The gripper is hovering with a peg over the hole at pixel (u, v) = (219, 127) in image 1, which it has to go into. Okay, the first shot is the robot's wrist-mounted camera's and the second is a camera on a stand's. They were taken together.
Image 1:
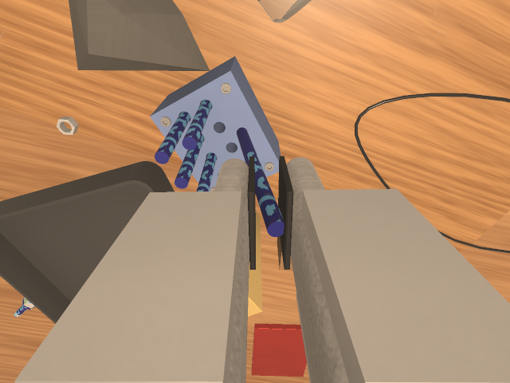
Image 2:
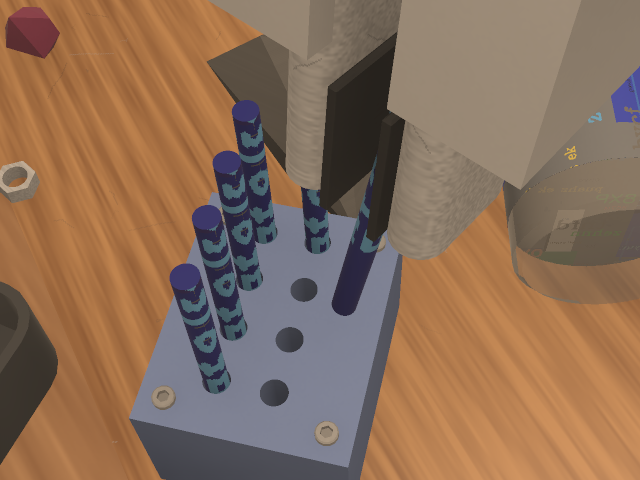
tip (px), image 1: [241, 132]
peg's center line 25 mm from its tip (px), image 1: [250, 154]
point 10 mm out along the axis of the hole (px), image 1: [217, 135]
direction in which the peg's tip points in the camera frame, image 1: [-0.15, -0.52, 0.84]
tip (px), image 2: [344, 304]
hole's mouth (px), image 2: [304, 289]
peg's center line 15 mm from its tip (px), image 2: [355, 271]
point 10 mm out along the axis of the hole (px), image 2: [301, 265]
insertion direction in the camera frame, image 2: [0.04, 0.53, 0.84]
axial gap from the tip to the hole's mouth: 7 mm
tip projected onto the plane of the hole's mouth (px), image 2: [344, 319]
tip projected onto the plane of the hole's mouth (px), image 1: [242, 127]

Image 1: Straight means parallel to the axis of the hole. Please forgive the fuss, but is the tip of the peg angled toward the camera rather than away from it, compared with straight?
No

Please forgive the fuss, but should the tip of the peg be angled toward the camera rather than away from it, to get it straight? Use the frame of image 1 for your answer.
Yes

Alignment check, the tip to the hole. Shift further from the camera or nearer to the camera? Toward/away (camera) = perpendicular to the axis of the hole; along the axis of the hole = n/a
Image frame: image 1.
further

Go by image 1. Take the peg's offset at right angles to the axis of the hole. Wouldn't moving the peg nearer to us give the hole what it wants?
No

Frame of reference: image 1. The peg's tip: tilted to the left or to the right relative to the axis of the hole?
left

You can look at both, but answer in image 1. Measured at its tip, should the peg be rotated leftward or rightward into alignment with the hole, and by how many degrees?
Rightward, 9°

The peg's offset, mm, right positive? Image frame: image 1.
11 mm

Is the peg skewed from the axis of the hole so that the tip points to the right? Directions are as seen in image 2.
no

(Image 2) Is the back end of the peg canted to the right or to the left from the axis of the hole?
right

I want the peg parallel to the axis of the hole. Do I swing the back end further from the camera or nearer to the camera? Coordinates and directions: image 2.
further

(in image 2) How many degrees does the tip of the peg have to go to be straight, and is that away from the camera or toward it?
5°, toward the camera
